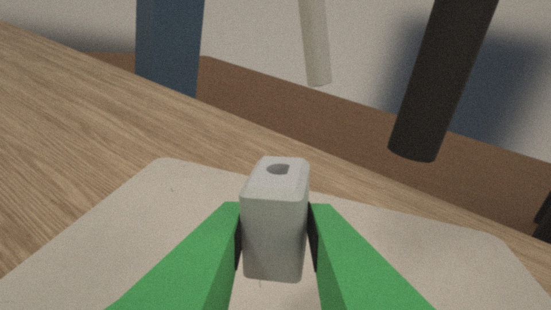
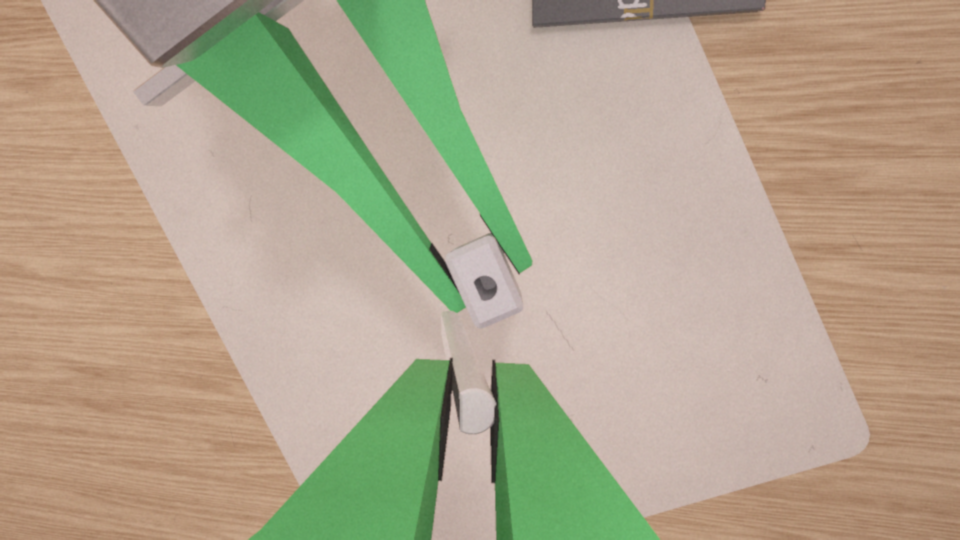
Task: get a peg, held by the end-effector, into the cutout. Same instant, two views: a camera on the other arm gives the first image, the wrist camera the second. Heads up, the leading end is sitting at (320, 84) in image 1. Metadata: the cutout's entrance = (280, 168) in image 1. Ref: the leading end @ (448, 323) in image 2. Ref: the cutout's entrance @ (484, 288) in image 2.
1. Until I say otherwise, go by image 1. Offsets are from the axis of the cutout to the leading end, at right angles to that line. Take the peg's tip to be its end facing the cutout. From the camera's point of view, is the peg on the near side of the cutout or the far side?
The far side.
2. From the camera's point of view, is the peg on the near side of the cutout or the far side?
The far side.
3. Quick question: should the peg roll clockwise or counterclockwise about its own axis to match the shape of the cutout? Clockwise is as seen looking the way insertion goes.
counterclockwise
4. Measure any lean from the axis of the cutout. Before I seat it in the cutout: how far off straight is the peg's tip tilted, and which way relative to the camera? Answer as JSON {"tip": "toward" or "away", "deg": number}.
{"tip": "toward", "deg": 4}
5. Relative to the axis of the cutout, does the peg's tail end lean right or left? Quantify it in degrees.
8 degrees left
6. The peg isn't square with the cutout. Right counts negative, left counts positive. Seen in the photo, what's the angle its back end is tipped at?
8°
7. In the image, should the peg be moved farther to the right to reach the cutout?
No
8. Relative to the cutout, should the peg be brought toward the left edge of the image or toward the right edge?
It should be brought toward the left edge.
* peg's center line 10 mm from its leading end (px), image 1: (317, 48)
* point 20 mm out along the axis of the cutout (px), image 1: (279, 106)
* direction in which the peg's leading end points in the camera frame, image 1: [0.14, 0.94, 0.29]
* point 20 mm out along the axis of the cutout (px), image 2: (482, 297)
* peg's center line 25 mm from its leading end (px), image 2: (453, 341)
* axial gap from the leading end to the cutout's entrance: 26 mm
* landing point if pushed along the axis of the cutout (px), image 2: (456, 308)
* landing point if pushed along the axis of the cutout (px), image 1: (317, 168)
